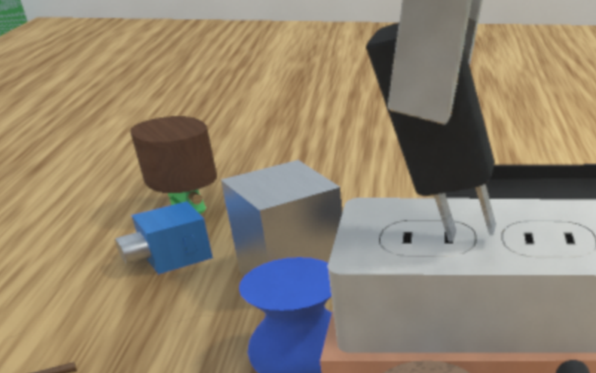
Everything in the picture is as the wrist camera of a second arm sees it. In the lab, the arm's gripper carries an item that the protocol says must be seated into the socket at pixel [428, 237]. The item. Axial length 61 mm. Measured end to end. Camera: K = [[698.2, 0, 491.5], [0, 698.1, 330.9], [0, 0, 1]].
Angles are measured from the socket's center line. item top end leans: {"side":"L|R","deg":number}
{"side":"L","deg":16}

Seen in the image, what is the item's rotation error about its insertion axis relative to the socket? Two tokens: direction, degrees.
clockwise 9

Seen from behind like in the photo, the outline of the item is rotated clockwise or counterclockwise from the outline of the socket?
clockwise

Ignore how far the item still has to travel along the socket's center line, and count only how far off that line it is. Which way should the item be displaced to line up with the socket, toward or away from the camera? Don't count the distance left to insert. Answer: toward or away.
away

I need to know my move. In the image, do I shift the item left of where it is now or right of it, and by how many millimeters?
Left of it, 13.7 mm
